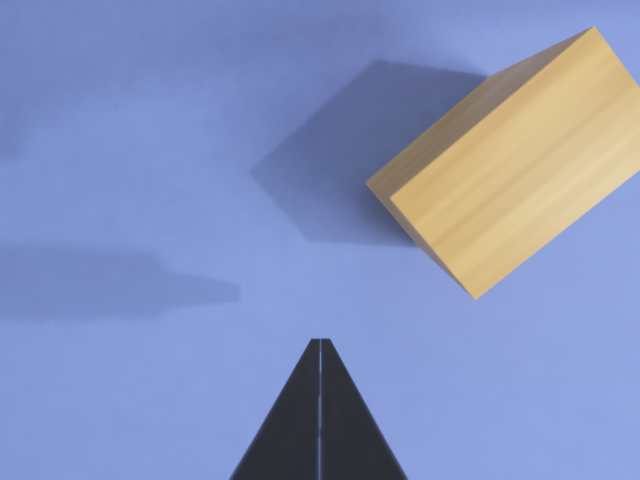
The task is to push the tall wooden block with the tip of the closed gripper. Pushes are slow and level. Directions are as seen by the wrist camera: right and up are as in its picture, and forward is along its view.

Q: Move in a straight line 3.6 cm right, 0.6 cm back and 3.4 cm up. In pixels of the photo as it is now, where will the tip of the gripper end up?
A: [449, 229]

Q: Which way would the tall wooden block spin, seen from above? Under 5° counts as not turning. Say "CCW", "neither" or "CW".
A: neither
